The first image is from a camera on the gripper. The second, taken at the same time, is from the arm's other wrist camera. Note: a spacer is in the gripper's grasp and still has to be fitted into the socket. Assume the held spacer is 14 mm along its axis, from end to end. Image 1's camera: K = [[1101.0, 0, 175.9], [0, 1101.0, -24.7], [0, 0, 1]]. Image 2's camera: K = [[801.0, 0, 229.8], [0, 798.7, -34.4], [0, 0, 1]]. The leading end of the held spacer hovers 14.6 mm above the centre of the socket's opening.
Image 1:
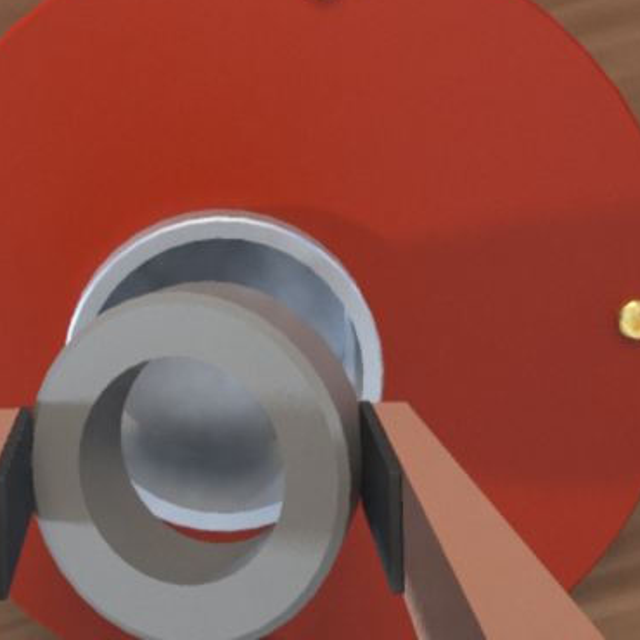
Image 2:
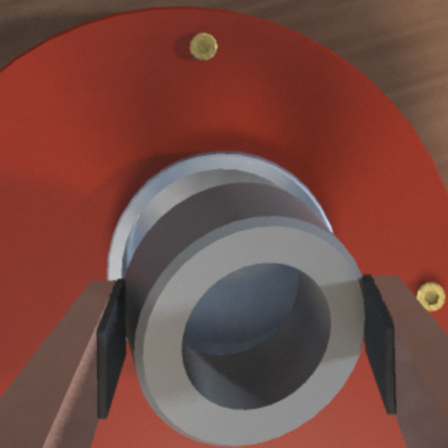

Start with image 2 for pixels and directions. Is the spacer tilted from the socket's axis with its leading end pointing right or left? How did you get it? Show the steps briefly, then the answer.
Leading end at (232, 288)
10 mm back along its center line: (250, 322)
If it were straight, that would be at (231, 309)
The difference has a component of 18.9 px right
At about 6.47 px/mm, that's 18.9 / 6.47 = 2.9 mm
Its tail end leans asin(2.9 / 10) = 17° that way, so its leading end points left
=> left

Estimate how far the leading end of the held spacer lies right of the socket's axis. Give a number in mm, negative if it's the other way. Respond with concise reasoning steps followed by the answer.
Leading end at (232, 288), socket at (223, 272)
Gap along the axis ≈ 14.6 mm
Pushed straight in, it lands at (233, 264)
Its miss has a component of 9.4 px right
Scale that way ≈ 5.41 px/mm
Offset = 9.4 / 5.41 = 1.7 mm
=> +1.7

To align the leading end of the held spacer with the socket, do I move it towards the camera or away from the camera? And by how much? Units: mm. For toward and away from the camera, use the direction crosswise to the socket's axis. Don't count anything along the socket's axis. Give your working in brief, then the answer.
Image 2: leading end at (232, 288), socket at (223, 272)
Image 1: leading end at (212, 439), socket at (223, 376)
Let g be the gap along the axis, d the offset away from image 2's camera, and s the offset to the right in image 2
s ≈ 1.7 mm
In image 2 it looks 2.4 mm out along the axis: 0.28 g + 0.96 d - 0.02 s = 2.4
In image 1 it looks 7.0 mm out along the axis: 0.39 g - 0.91 d - 0.12 s = 7.0
Solving: g = 14.5 mm, d = -1.7 mm
=> away, 1.7 mm

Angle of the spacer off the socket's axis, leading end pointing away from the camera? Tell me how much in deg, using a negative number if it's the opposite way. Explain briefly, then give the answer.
Leading end at (232, 288)
10 mm back along its center line: (250, 322)
If it were straight, that would be at (231, 309)
The difference has a component of 13.3 px away from the camera
At about 6.67 px/mm, that's 13.3 / 6.67 = 2.0 mm
Its tail end leans asin(2.0 / 10) = 12° that way, so its leading end points towards the camera
=> -12
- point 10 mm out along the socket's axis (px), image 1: (225, 409)
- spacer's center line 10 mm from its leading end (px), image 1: (189, 459)
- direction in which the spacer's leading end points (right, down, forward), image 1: [0.29, 0.17, 0.94]
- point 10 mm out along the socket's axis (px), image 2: (222, 289)
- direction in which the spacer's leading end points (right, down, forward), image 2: [-0.27, -0.13, 0.95]
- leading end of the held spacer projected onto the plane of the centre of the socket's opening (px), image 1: (209, 388)

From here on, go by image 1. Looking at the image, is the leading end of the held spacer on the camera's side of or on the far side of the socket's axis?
far side

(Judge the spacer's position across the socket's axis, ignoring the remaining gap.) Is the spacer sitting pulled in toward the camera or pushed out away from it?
Pushed out away from the camera, 1.4 mm.
